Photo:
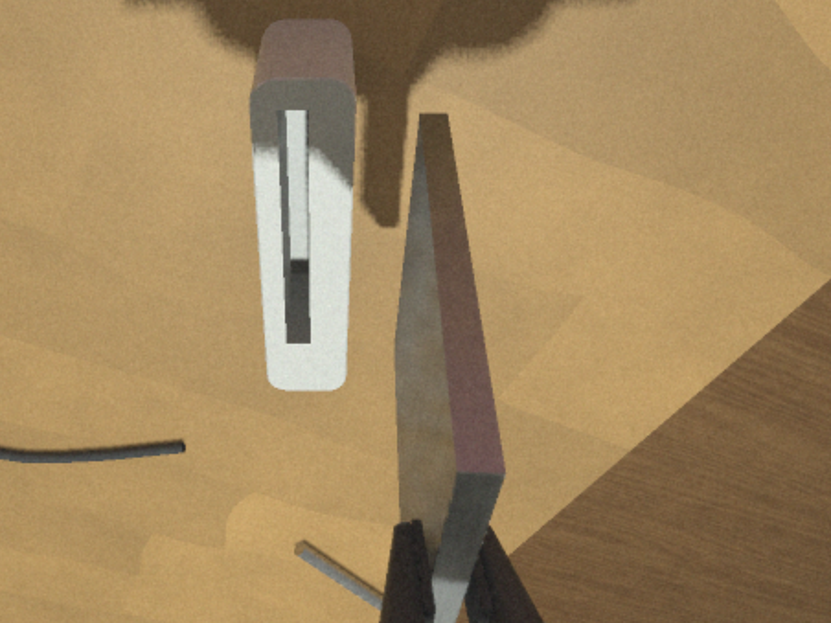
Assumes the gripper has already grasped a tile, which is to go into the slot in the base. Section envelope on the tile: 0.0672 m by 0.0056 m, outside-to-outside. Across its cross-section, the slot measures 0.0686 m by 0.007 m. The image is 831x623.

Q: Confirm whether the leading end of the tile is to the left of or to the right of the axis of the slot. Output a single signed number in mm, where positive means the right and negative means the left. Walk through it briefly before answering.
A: Leading end at (416, 246), slot at (295, 242)
Gap along the axis ≈ 9.5 mm
Pushed straight in, it lands at (413, 224)
Its miss has a component of 118.0 px to the right
Scale that way ≈ 4.02 px/mm
Offset = 118.0 / 4.02 = 29.4 mm
=> 29.4

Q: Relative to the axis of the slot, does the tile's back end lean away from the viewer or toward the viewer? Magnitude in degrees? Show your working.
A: If it were straight, the tile would be seen about 34° from end-on
It's seen about 38° from end-on
Its back end leans 38 - 34 = 4° away from the viewer, so its leading end points toward the viewer
=> away, 4°

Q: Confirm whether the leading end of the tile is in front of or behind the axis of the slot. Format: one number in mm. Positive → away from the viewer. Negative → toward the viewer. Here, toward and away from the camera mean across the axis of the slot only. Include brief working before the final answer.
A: Leading end at (416, 246), slot at (295, 242)
Gap along the axis ≈ 9.5 mm
Pushed straight in, it lands at (413, 224)
Its miss has a component of 9.8 px toward the viewer
Scale that way ≈ 3.41 px/mm
Offset = 9.8 / 3.41 = 2.9 mm
=> -2.9

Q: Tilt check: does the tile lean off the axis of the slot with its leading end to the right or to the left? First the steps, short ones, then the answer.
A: Leading end at (416, 246)
50 mm back along its center line: (429, 410)
If it were straight, that would be at (442, 398)
The difference has a component of 12.4 px to the left
At about 5.51 px/mm, that's 12.4 / 5.51 = 2.3 mm
Its back end leans asin(2.3 / 50) = 3° that way, so its leading end points to the right
=> right

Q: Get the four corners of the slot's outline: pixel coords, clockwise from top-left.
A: (276, 110), (308, 110), (310, 343), (286, 343)

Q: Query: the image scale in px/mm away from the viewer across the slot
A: 3.4
